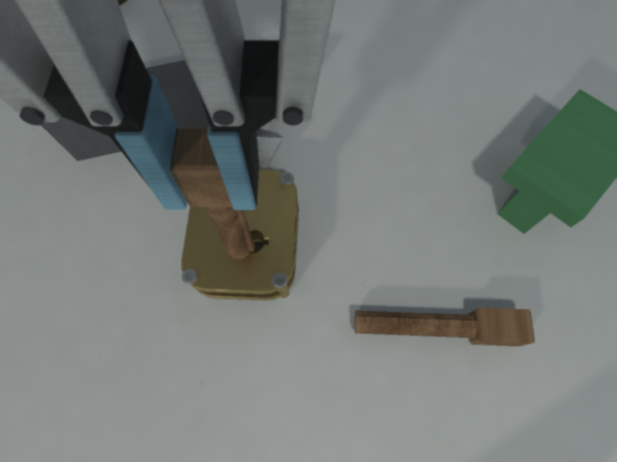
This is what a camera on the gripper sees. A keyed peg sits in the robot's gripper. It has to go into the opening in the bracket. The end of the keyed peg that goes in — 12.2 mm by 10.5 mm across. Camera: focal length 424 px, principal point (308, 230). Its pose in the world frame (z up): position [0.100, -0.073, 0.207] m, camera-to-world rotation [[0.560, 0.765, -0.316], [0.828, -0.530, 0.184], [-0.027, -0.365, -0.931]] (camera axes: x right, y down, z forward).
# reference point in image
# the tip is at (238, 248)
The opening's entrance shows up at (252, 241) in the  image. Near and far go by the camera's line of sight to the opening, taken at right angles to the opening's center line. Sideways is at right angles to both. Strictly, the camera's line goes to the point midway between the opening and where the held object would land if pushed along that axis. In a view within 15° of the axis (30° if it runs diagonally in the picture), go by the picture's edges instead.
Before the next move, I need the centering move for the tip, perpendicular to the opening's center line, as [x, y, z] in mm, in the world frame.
[0.3, 7.0, 0.0]
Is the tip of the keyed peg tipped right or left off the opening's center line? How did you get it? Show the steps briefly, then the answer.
Tip at (238, 248)
50 mm back along its center line: (217, 194)
If it were straight, that would be at (212, 201)
The difference has a component of 6.9 px right
At about 2.93 px/mm, that's 6.9 / 2.93 = 2.4 mm
Its tail end leans asin(2.4 / 50) = 3° that way, so its tip points left
Answer: Left
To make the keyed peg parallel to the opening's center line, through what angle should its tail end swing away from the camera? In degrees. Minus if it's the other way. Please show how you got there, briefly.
If it were straight, the keyed peg would be seen about 22° from end-on
It's seen about 24° from end-on
Its tail end leans 24 - 22 = 2° farther from the camera, so its tip points closer to the camera
Answer: -2
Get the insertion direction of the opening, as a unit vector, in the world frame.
[0.00, 0.00, -1.00]
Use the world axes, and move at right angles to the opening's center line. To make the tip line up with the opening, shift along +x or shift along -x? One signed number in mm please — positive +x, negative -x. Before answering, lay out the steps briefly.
Move right ≈ 7.0 mm, along [0.12, 0.99, 0.00]
Move farther from the camera ≈ 0.5 mm, along [-0.99, 0.12, 0.00]
x: 7.0 × 0.12 + 0.5 × -0.99 = 0.3 mm
Answer: 0.3
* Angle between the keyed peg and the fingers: 0°
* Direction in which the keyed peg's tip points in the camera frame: [0.00, 0.41, 0.91]
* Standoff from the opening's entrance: 0.4 mm
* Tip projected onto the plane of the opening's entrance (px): (239, 248)
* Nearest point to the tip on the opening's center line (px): (252, 240)
